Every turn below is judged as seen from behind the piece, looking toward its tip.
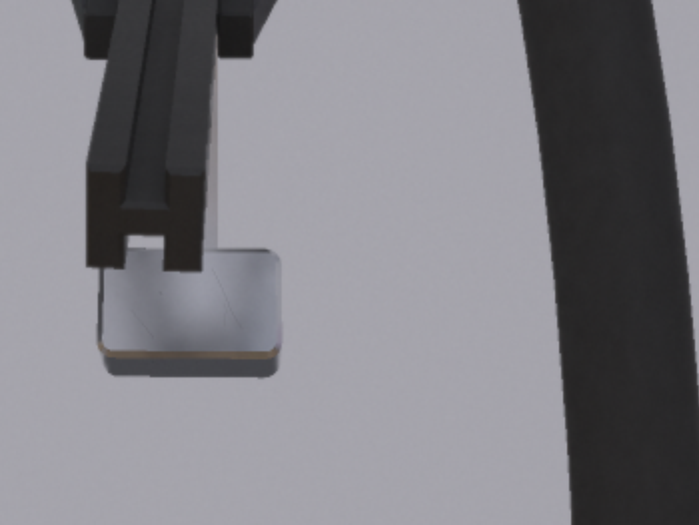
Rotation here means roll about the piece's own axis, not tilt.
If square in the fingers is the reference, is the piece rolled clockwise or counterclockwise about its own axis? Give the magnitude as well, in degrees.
counterclockwise, 2°

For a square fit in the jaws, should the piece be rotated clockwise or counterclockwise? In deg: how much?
clockwise, 2°
